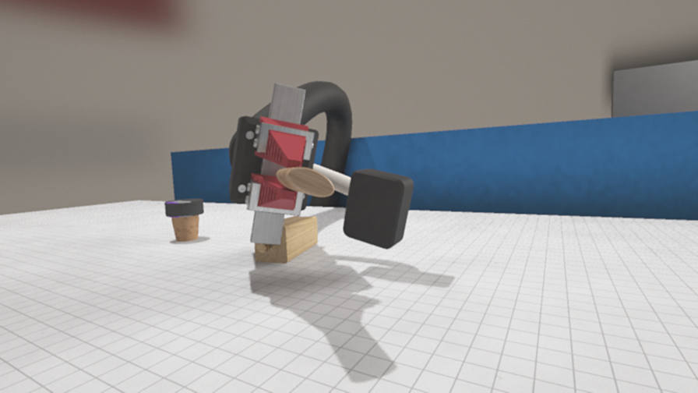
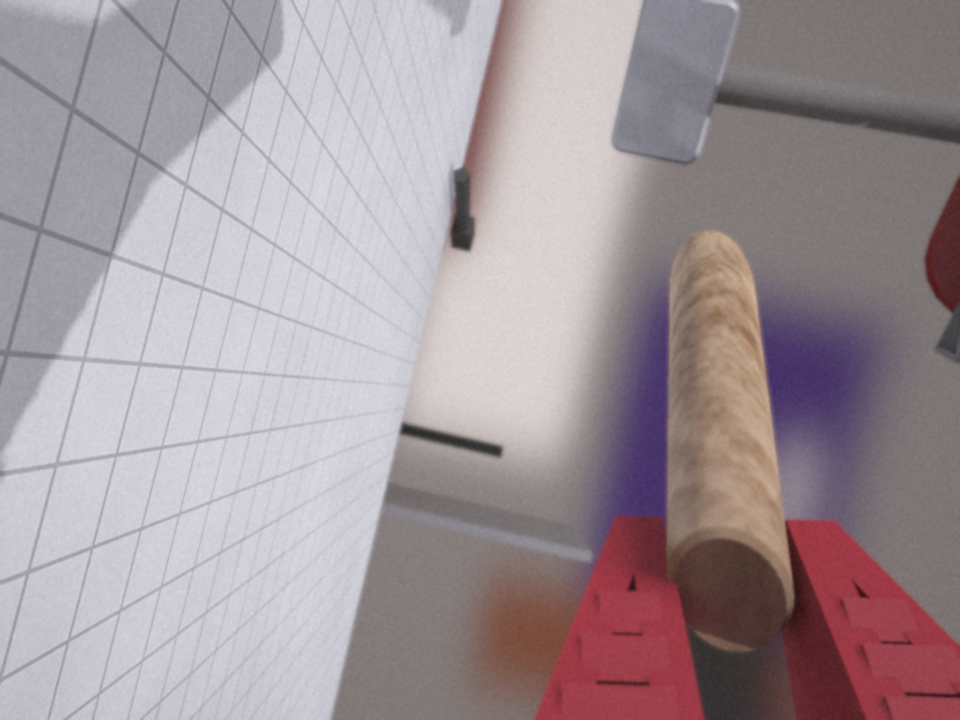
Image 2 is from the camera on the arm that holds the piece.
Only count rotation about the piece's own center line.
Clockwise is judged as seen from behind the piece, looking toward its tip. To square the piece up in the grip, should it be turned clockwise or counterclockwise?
Clockwise
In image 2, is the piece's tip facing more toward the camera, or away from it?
Away
